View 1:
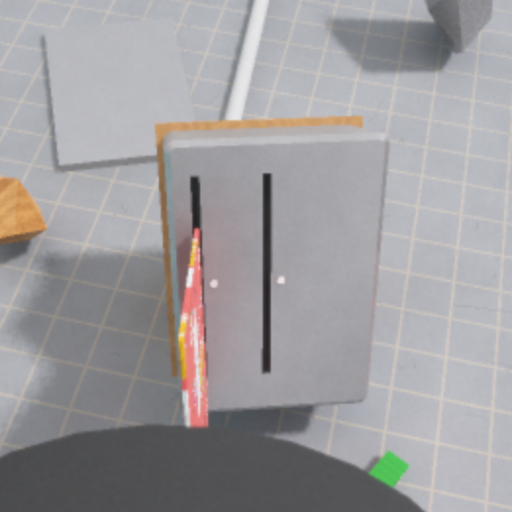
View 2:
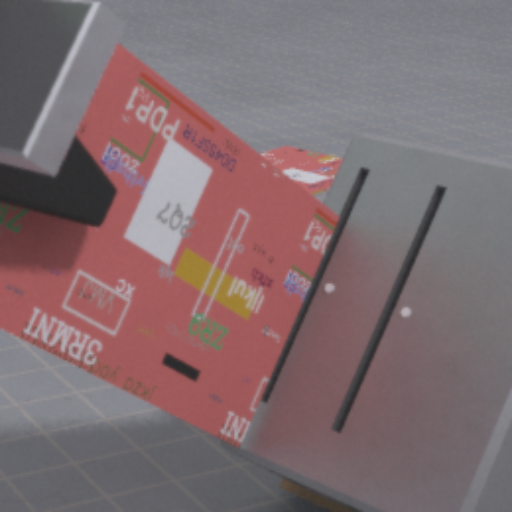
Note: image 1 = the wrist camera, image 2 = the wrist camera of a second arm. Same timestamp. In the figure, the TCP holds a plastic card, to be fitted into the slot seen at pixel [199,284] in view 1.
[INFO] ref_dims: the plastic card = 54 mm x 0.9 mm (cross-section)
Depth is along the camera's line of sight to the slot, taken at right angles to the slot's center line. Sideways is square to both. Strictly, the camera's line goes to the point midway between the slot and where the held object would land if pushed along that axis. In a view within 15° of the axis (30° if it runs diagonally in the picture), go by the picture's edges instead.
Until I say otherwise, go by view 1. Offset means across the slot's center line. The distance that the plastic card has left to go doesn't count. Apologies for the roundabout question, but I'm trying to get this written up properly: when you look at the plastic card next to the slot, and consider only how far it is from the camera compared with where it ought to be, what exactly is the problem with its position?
It's too far from the camera
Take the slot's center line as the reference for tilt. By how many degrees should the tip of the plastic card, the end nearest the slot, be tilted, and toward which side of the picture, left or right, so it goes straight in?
4° to the left
